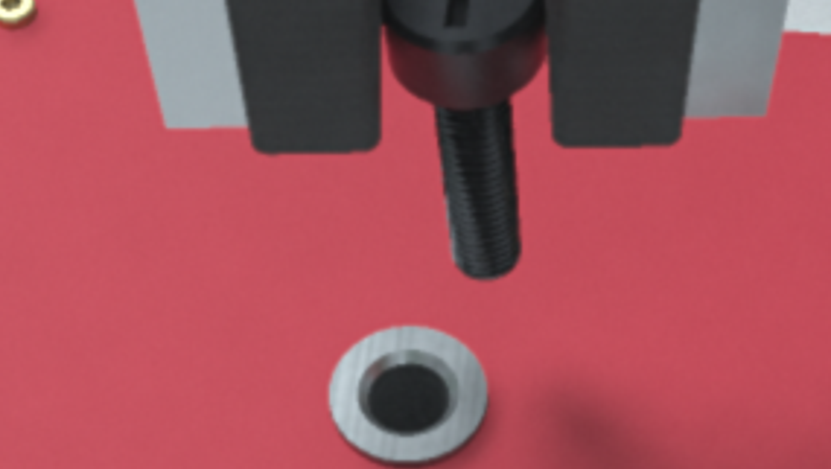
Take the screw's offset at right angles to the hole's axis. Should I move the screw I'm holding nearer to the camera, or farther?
I should move it nearer.

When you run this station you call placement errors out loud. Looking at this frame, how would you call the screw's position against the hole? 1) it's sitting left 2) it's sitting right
2

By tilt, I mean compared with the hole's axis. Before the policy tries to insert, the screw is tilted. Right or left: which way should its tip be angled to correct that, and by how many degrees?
Left, 3 degrees

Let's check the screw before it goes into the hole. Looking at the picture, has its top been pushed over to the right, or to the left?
Left
